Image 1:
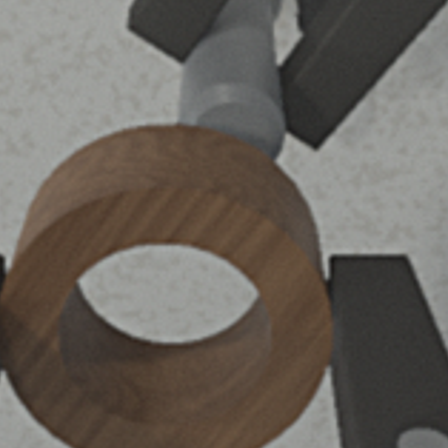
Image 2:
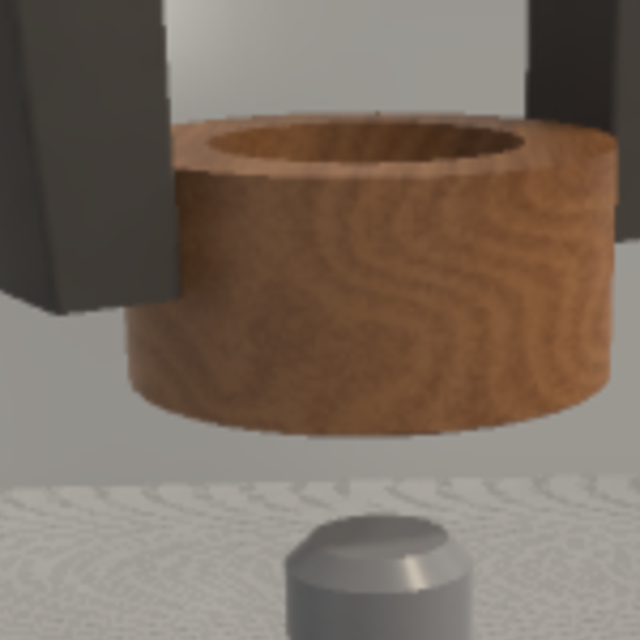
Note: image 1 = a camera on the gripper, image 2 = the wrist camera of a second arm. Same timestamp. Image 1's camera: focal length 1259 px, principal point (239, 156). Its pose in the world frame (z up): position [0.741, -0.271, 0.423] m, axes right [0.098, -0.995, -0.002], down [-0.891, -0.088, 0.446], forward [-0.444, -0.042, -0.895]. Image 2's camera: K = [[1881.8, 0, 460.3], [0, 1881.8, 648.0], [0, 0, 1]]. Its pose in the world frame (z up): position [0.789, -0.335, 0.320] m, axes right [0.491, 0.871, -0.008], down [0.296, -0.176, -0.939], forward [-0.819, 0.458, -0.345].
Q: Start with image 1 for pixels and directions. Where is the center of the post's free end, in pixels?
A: (231, 139)

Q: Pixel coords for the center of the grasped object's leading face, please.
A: (170, 261)

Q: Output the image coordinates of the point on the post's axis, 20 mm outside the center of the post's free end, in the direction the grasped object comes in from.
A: (232, 212)

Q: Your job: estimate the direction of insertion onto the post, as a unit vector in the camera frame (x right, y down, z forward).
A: [-0.01, -0.41, 0.91]

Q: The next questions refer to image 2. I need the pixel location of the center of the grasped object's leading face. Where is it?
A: (371, 372)

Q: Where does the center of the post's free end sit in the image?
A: (378, 536)

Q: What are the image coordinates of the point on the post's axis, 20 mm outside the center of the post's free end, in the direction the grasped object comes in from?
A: (373, 258)

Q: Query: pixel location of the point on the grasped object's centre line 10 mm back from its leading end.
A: (368, 243)

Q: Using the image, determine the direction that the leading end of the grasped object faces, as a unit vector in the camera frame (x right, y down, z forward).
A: [0.00, 0.93, 0.38]

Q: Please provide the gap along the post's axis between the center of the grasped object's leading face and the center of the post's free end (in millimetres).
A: 8.4

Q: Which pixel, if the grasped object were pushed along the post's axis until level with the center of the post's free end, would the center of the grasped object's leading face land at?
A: (373, 476)

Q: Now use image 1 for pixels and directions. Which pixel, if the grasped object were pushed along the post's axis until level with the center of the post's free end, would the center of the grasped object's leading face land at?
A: (173, 229)

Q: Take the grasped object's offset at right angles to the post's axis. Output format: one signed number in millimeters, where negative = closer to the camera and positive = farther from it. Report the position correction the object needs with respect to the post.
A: -12.9

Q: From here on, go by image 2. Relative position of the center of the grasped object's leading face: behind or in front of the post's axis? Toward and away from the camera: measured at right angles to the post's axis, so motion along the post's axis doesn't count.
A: behind

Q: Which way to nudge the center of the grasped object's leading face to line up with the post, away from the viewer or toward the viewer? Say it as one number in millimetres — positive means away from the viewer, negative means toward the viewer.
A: -14.6

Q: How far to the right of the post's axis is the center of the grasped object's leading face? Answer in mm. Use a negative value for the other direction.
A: -0.3
